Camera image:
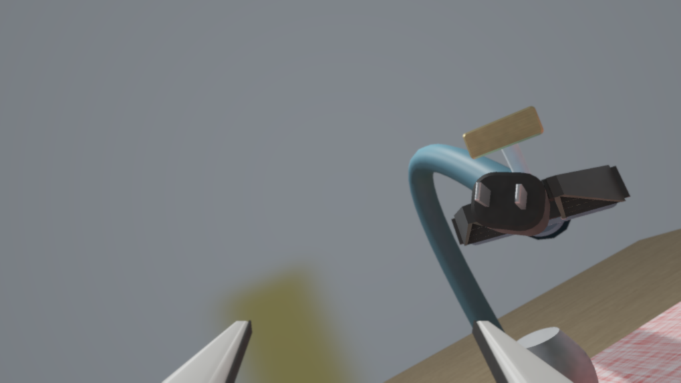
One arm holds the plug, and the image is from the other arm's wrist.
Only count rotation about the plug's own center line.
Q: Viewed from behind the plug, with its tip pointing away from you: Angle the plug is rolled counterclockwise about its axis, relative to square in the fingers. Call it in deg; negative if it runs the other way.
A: 23.8
